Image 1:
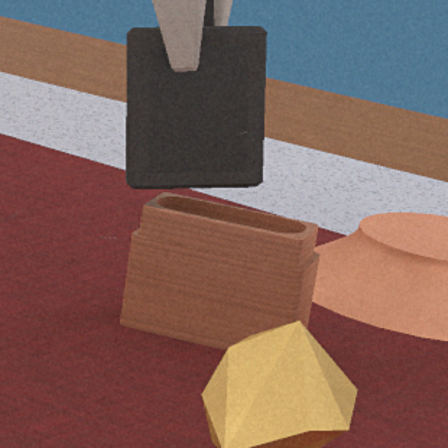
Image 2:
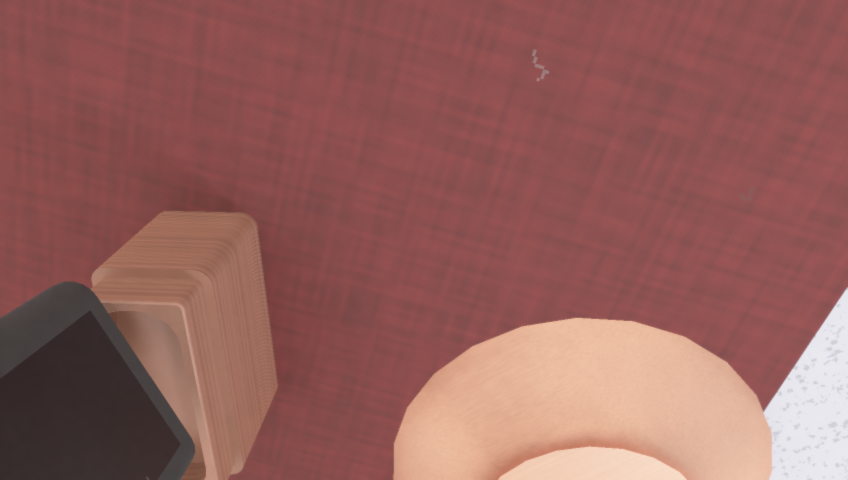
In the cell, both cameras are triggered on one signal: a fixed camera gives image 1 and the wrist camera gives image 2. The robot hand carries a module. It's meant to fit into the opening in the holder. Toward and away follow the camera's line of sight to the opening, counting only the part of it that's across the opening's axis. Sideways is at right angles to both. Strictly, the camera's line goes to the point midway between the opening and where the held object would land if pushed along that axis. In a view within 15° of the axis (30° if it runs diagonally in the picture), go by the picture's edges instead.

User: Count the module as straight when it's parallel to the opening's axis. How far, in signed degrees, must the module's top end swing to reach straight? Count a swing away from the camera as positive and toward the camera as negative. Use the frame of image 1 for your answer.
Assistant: -5°
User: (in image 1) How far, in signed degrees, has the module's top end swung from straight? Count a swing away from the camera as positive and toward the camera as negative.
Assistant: +5°
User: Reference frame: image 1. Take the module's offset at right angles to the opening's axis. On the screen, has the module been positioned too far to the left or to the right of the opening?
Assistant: It has been positioned too far to the left.
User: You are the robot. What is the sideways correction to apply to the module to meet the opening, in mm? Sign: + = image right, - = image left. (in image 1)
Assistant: +12.4 mm
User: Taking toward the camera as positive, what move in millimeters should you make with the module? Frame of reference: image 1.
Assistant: 2.7 mm
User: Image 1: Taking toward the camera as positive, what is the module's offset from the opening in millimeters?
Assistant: -2.7 mm
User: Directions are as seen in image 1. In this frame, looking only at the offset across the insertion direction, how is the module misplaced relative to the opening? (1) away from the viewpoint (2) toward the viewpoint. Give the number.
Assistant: 1
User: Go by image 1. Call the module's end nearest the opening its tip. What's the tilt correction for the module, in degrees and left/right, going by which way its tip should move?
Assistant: 7° left
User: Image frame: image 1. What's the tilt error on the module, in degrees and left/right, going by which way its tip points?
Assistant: 7° right
